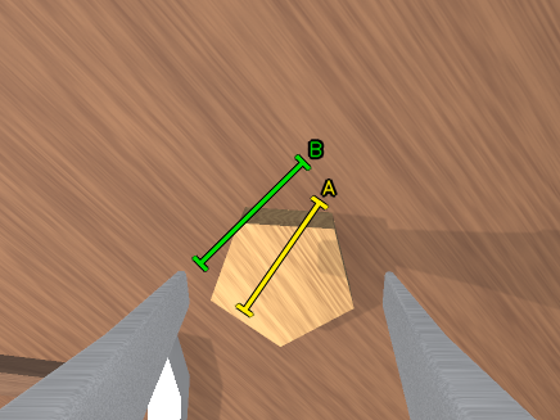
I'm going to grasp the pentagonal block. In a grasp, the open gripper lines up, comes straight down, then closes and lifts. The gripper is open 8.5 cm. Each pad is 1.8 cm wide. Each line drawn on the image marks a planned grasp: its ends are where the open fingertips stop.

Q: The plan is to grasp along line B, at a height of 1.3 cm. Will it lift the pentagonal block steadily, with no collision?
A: No
